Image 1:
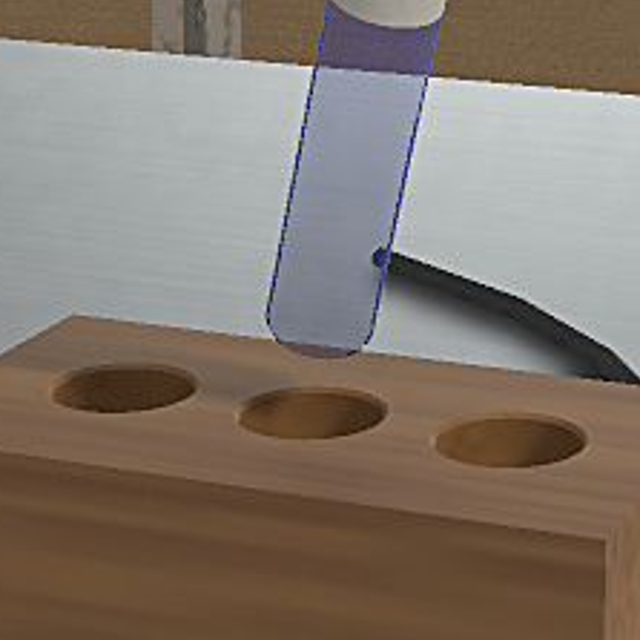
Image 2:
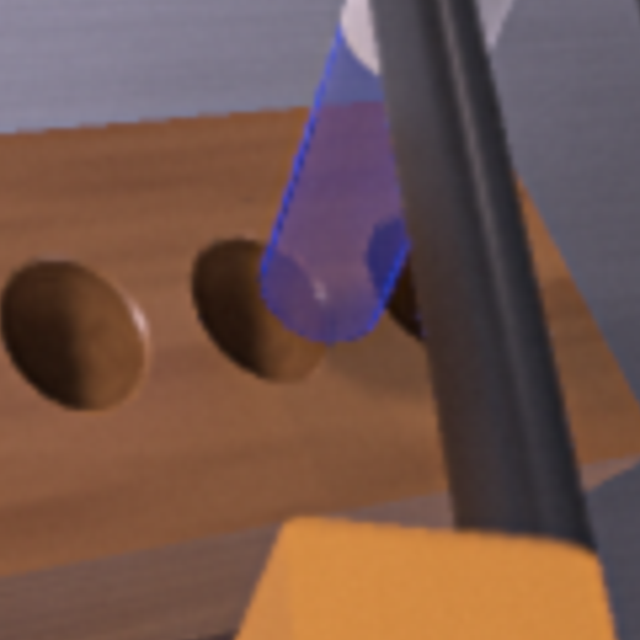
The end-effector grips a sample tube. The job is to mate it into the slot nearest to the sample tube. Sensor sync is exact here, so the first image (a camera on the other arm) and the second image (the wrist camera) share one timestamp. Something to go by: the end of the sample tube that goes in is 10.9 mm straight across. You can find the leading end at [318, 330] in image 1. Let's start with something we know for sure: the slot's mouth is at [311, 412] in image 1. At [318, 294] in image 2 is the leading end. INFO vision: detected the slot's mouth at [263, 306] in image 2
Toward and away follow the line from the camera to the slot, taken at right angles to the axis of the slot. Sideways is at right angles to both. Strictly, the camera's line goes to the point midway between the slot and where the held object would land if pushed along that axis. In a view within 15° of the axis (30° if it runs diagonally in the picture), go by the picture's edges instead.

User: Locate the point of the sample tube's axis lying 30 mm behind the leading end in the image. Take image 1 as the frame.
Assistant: [371, 72]
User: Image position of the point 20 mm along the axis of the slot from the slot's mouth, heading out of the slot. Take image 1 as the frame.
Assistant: [309, 218]
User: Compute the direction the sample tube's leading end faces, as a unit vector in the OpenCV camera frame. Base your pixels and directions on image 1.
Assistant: [-0.21, 0.88, 0.43]
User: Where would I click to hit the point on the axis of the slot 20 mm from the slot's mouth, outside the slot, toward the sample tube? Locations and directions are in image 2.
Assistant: [378, 212]
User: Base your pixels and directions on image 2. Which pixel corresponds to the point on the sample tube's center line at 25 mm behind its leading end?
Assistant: [378, 132]
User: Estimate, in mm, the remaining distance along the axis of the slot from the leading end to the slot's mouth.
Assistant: 8 mm
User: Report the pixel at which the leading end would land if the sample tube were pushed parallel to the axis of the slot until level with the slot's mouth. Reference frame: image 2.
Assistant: [274, 328]
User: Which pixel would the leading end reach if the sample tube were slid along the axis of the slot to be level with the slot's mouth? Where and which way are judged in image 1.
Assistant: [318, 404]
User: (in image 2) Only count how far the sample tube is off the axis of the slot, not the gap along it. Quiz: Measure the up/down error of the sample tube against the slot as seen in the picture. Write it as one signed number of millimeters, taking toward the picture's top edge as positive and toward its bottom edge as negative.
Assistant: -2 mm
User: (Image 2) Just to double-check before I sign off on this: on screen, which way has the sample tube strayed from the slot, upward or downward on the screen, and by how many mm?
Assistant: Downward, 2 mm
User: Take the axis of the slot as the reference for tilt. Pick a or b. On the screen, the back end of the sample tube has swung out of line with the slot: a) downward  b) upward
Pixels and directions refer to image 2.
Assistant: b
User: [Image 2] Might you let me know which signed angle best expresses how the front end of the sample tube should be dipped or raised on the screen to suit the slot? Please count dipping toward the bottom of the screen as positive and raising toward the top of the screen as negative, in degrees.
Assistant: -16°
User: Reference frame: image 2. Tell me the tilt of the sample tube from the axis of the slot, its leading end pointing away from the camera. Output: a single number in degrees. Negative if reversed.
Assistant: 11
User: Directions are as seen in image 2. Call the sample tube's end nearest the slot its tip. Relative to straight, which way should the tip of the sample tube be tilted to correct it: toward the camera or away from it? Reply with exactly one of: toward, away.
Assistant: toward
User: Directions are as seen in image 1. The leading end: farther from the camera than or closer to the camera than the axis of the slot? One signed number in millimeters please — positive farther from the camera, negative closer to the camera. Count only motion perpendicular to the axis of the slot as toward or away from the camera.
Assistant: 2
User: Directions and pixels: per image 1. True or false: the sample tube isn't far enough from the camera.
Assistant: False
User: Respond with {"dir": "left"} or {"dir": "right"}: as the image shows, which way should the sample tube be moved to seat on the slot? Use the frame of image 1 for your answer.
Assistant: {"dir": "left"}
